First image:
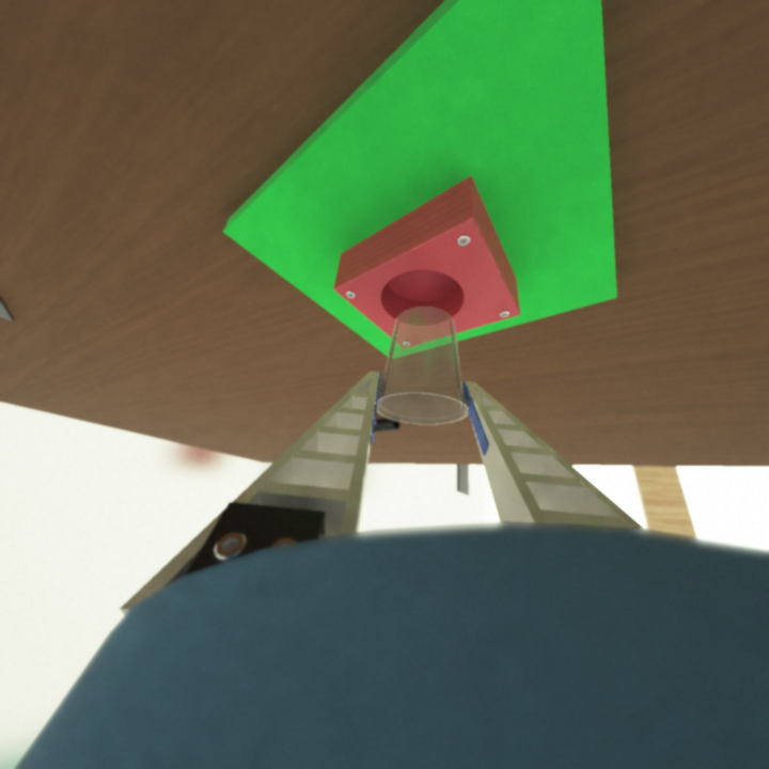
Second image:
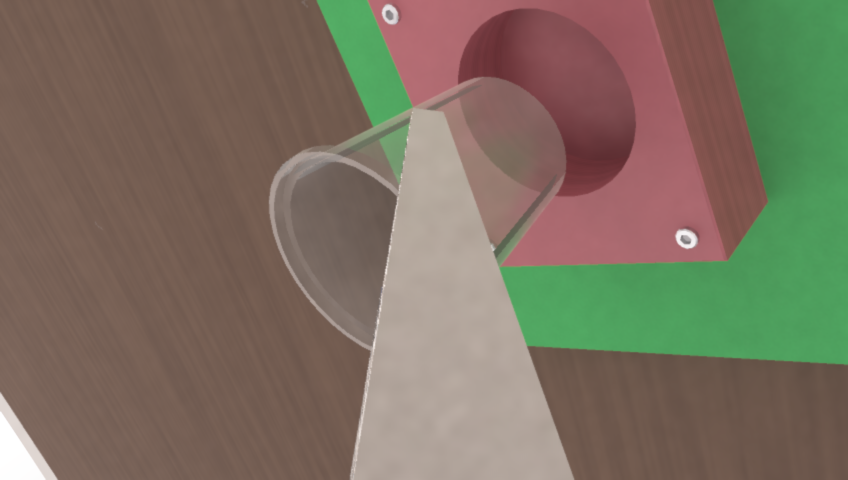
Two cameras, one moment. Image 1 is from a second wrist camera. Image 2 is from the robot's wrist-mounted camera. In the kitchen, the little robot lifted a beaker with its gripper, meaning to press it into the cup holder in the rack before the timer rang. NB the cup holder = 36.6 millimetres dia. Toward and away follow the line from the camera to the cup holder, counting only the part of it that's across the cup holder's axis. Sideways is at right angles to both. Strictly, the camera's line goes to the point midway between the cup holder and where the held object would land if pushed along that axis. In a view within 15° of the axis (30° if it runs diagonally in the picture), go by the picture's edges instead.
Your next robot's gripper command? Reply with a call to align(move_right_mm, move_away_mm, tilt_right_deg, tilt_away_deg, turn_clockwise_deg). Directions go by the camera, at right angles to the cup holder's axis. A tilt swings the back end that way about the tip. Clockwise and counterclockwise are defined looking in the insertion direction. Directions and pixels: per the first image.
align(-1.8, -0.3, 0, 0, 0)

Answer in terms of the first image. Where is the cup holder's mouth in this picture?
(421, 301)

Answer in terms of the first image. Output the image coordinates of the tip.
(424, 325)

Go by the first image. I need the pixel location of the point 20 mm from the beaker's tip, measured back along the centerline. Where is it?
(422, 367)

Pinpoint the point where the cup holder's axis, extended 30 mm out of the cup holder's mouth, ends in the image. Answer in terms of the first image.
(418, 360)

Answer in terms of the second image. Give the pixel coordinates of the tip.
(501, 145)

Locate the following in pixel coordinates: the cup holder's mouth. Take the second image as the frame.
(541, 107)

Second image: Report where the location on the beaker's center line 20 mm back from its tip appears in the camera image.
(433, 201)

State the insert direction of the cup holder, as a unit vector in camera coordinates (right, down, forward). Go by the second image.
[0.59, -0.51, 0.63]

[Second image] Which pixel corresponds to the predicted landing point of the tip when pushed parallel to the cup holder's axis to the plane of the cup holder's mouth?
(538, 115)

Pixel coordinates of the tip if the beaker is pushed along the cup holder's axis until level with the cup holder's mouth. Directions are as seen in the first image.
(425, 301)
